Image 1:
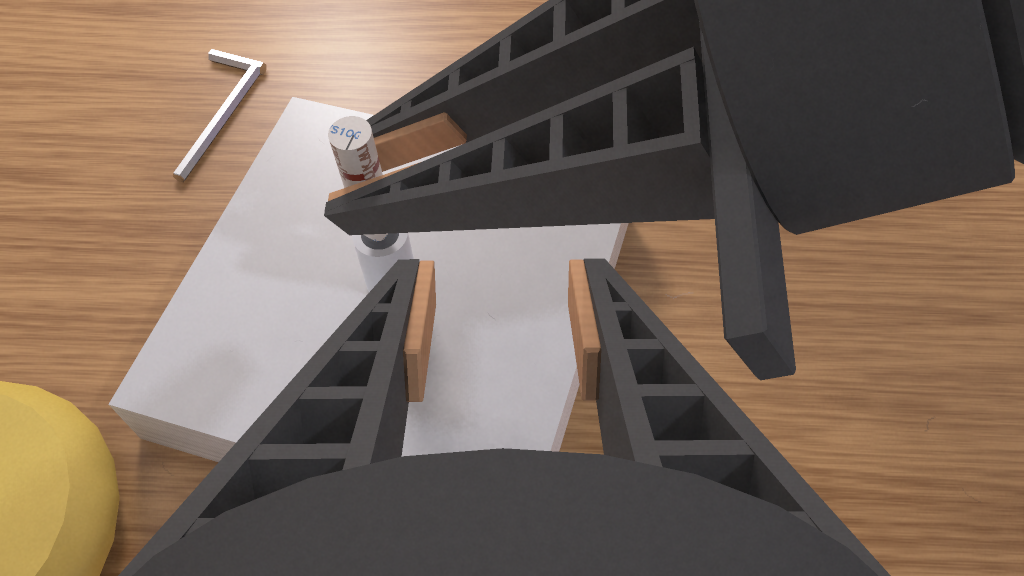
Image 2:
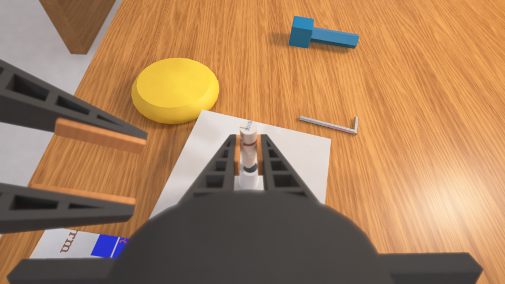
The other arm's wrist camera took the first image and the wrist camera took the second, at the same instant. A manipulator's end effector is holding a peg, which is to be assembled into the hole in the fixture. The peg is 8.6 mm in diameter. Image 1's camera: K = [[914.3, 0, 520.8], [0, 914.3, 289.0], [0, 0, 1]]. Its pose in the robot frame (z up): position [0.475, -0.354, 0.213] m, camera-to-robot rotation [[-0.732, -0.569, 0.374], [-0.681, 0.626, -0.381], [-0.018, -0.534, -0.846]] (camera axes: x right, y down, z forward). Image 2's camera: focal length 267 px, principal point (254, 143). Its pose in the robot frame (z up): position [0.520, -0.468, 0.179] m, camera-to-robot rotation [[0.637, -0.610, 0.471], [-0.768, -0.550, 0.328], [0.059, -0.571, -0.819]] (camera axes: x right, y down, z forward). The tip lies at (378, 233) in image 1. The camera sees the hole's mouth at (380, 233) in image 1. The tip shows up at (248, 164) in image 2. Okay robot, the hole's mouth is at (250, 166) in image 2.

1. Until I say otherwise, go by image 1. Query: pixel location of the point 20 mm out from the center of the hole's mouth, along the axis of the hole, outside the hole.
(366, 179)
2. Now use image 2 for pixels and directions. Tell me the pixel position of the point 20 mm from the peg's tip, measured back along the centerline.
(248, 146)
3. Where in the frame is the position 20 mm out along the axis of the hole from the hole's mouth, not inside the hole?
(251, 147)
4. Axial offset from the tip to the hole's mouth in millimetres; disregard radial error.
1.4 mm
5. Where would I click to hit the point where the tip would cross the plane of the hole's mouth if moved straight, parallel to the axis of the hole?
(248, 166)
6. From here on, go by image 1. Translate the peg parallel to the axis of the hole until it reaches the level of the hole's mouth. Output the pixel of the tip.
(379, 237)
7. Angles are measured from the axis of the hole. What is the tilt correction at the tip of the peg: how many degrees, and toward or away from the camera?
2.5° toward the camera
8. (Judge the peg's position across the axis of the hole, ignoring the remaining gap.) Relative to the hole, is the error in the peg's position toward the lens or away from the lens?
Toward the lens
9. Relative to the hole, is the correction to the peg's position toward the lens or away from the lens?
Away from the lens
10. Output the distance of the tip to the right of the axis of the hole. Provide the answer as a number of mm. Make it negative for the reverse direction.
-0.4
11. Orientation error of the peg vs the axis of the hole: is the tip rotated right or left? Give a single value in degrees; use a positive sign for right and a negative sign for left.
+0.8
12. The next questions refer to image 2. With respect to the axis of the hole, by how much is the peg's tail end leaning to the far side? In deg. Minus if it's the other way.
-0.2
